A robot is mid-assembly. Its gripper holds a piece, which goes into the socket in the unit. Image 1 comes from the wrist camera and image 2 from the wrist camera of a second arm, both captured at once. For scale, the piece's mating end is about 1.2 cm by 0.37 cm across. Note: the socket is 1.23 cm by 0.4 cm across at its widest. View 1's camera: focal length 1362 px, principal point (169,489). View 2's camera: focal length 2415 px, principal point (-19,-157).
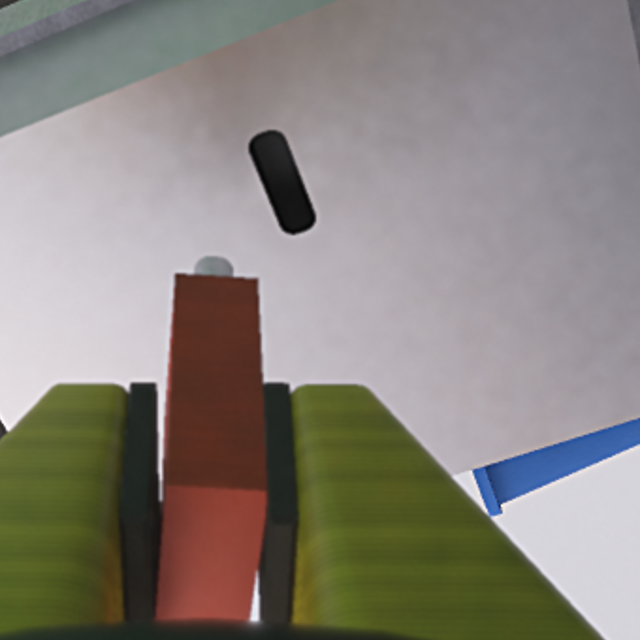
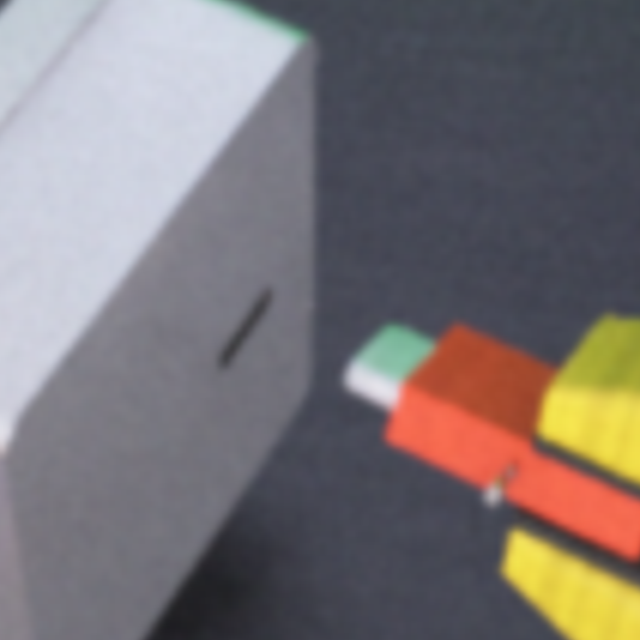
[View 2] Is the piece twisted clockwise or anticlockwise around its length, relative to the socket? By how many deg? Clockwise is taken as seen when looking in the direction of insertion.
Clockwise, 26°
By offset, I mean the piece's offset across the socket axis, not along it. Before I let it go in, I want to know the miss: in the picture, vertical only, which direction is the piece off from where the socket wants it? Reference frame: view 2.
Up
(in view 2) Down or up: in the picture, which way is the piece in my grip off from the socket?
up
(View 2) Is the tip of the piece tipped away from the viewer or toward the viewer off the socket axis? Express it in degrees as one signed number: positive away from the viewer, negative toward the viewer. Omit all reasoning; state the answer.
+1
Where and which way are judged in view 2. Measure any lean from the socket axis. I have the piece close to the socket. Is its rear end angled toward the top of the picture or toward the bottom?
Top
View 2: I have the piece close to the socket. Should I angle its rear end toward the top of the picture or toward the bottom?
Bottom
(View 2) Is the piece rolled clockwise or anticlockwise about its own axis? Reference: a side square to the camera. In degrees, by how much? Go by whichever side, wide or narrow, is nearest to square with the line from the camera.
Anticlockwise, 34°
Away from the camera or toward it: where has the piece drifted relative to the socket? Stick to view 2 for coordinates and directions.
Toward it
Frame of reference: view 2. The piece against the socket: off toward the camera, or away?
toward the camera
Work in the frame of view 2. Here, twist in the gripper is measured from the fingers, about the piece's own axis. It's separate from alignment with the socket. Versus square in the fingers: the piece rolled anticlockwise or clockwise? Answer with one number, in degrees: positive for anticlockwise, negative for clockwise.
-4
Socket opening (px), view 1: (282,183)
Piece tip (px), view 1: (209,308)
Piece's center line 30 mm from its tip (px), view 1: (209,520)
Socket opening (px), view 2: (246,328)
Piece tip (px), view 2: (368,355)
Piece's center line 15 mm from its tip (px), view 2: (492,413)
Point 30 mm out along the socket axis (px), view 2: (476,448)
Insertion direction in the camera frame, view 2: [-0.81, -0.36, 0.45]
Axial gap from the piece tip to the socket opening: 16 mm
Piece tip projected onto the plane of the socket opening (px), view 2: (242,289)
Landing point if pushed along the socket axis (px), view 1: (203,220)
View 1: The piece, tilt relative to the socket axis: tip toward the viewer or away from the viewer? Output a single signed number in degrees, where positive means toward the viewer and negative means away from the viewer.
-1
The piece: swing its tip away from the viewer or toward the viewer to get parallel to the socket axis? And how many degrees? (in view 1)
Toward, 1°
